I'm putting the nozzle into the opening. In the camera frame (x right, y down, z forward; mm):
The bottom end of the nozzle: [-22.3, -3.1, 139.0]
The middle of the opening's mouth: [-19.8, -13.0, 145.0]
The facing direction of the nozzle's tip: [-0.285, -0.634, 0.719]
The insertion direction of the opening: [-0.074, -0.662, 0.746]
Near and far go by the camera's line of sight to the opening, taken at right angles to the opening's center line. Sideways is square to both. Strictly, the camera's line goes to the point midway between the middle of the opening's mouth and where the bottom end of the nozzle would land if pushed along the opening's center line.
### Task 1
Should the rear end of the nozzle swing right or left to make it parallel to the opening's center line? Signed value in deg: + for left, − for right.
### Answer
12.1
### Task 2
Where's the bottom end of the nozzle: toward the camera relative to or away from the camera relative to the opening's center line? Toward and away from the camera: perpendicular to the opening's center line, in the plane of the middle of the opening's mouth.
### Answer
away
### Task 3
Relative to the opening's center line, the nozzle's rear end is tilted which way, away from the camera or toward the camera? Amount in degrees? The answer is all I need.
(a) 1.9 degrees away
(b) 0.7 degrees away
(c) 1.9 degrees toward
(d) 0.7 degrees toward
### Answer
c
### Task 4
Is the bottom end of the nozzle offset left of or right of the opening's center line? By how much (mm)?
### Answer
2.8 mm left
